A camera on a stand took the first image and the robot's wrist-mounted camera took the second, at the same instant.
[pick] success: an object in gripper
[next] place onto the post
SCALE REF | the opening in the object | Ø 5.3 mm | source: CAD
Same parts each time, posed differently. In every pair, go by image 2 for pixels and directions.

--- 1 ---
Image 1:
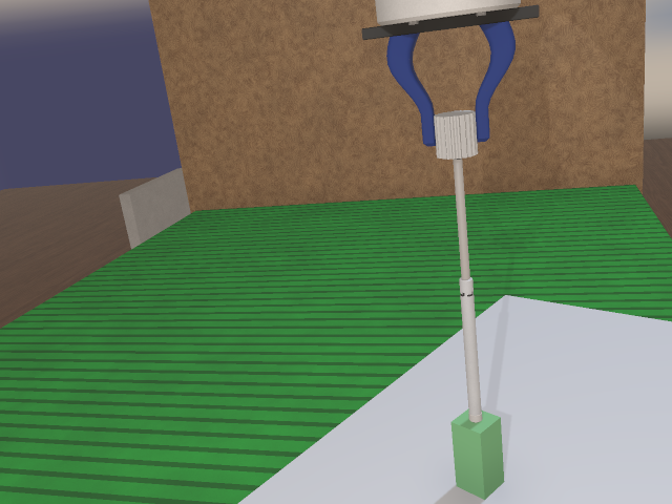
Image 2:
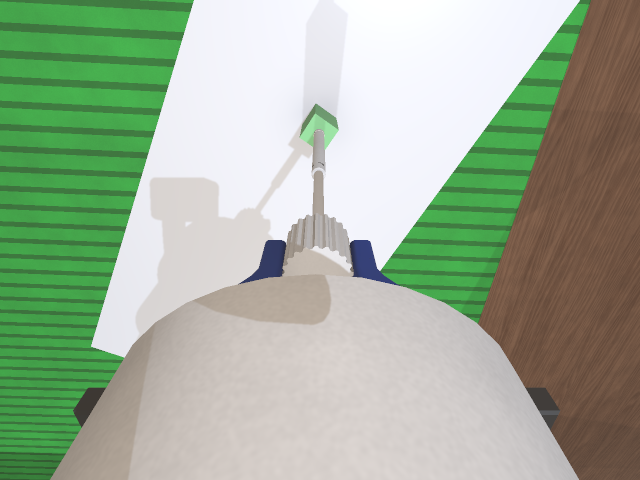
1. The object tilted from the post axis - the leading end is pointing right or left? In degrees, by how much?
0°
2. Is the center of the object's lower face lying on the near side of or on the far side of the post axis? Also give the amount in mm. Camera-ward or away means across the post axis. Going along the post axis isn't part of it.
0.0 mm
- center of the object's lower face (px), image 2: (317, 241)

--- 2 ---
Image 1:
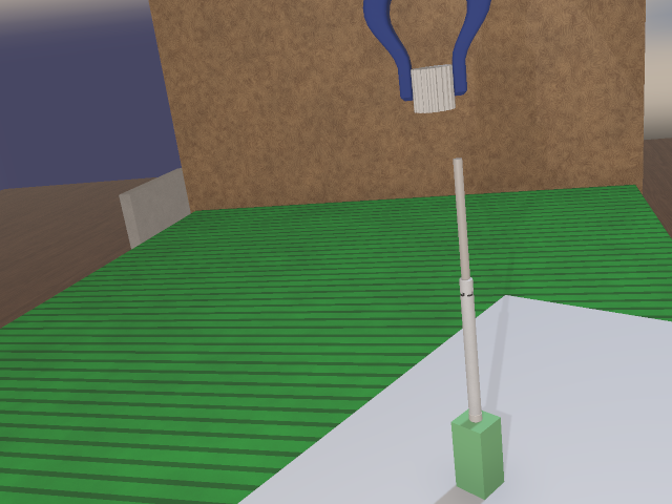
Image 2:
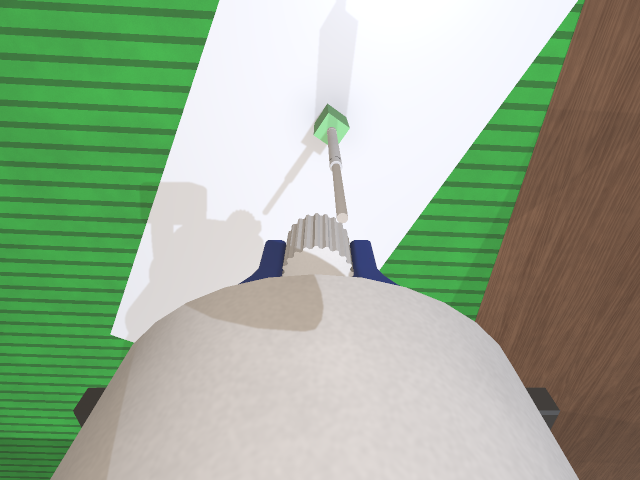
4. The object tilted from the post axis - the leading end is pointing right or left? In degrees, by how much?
0°
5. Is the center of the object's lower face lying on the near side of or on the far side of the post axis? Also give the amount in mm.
4.7 mm to the near side
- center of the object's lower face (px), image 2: (317, 241)

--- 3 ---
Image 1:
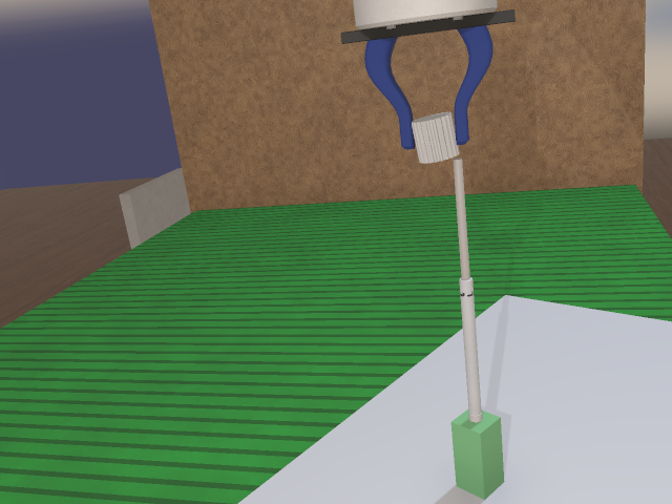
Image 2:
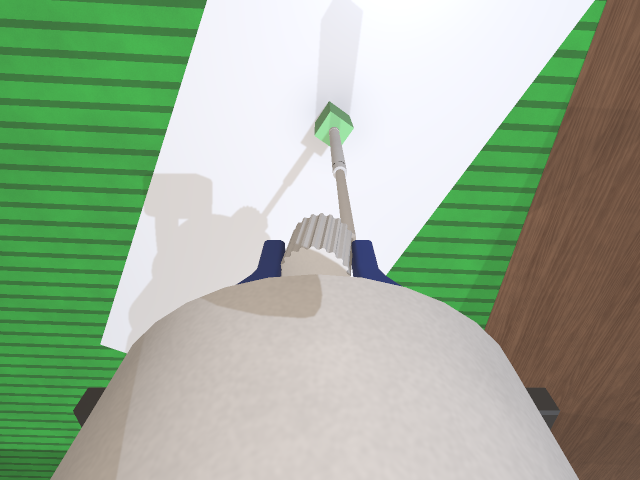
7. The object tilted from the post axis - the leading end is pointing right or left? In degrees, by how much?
7° right
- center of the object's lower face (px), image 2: (322, 240)

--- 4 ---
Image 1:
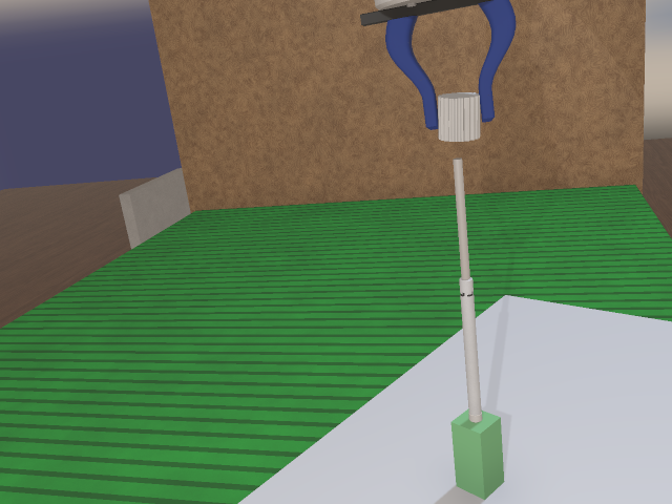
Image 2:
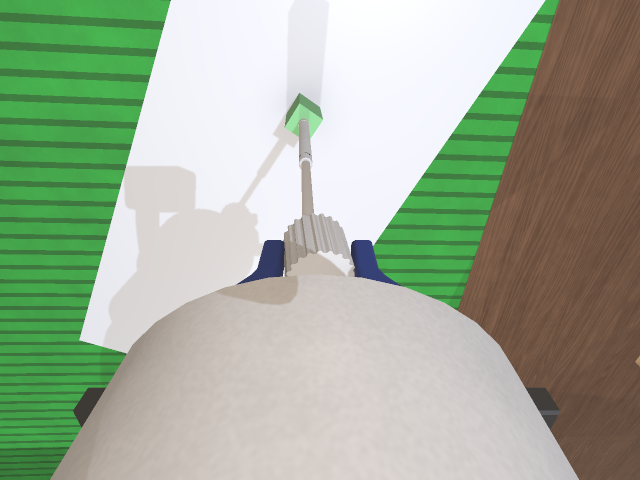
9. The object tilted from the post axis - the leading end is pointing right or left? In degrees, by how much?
4° left
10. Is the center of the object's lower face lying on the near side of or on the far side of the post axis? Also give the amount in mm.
0.5 mm to the near side
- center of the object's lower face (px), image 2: (314, 239)

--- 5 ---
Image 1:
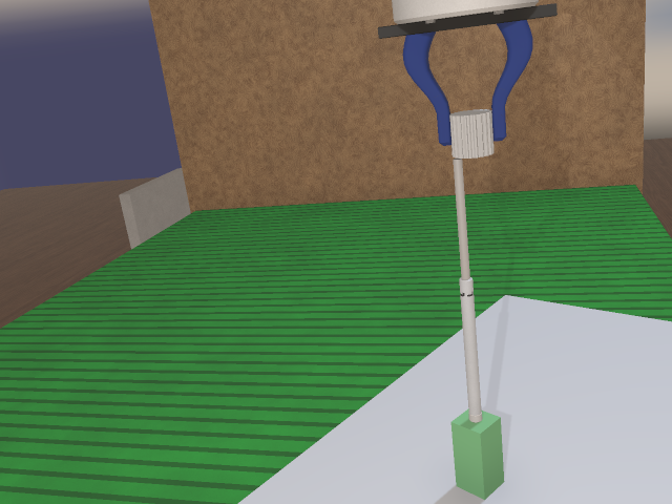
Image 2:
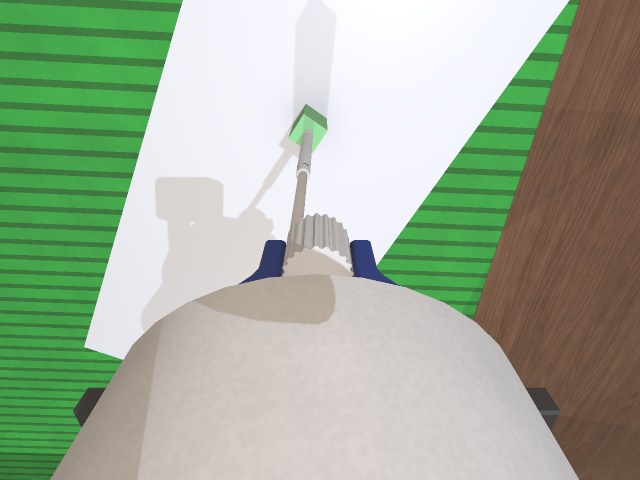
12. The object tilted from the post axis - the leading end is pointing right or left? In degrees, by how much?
0°
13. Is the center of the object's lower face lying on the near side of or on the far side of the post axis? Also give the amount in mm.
1.0 mm to the near side
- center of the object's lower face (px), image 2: (317, 241)
